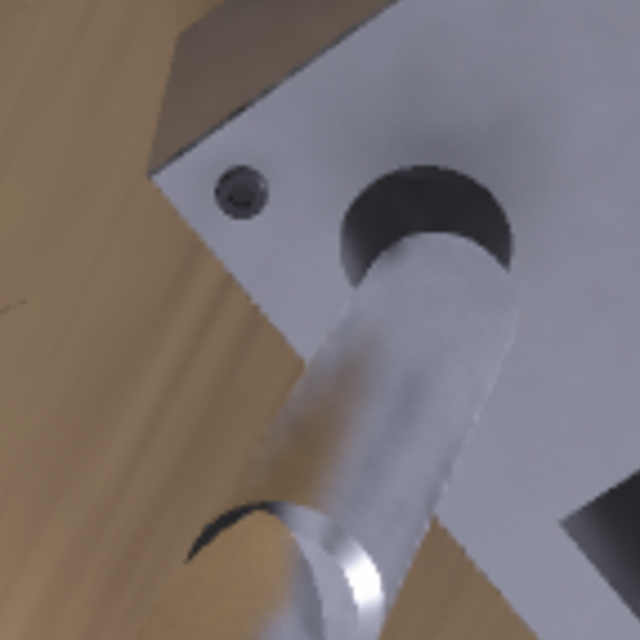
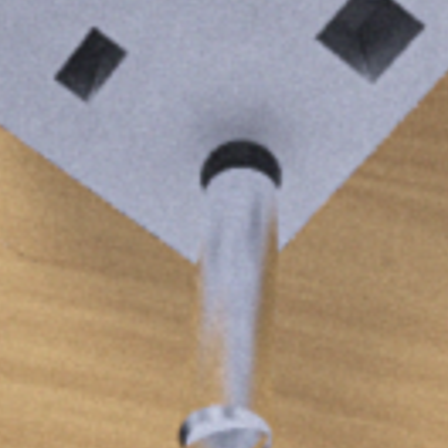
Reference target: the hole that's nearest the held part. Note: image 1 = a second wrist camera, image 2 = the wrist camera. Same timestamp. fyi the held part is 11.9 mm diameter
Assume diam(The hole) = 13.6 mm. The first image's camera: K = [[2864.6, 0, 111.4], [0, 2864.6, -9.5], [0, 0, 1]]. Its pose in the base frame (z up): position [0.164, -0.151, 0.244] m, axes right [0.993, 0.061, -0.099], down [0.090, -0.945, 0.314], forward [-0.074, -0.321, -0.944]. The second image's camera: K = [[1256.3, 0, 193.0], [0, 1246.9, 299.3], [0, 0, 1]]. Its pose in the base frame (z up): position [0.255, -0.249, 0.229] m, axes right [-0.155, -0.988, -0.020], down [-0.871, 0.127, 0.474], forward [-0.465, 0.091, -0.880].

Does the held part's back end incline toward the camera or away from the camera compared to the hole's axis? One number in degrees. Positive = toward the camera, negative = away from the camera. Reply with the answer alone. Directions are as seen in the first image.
6
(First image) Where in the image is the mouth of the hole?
[425, 245]
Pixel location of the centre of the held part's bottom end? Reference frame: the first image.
[442, 303]
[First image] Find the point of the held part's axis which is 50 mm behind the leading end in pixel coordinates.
[297, 569]
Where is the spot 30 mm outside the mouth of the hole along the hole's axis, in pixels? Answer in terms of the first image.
[427, 418]
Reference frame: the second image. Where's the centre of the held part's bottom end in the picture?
[242, 194]
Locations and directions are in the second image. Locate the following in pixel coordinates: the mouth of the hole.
[241, 177]
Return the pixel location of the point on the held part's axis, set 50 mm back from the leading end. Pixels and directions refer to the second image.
[226, 415]
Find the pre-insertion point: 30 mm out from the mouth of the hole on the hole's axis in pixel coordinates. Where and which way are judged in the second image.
[243, 256]
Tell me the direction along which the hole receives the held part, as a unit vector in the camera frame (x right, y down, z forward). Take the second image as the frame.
[0.02, -0.47, 0.88]
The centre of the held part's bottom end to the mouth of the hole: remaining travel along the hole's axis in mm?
10.1 mm
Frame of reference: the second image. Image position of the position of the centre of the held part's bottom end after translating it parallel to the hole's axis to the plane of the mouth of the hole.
[241, 171]
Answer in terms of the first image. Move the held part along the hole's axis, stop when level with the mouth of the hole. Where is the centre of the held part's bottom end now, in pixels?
[440, 250]
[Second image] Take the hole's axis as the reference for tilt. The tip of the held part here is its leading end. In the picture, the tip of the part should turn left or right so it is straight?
left
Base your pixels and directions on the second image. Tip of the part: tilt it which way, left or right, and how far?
3° to the left
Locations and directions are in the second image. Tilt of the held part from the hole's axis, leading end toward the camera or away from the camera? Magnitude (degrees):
Toward, 11°
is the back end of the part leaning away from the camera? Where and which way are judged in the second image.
yes
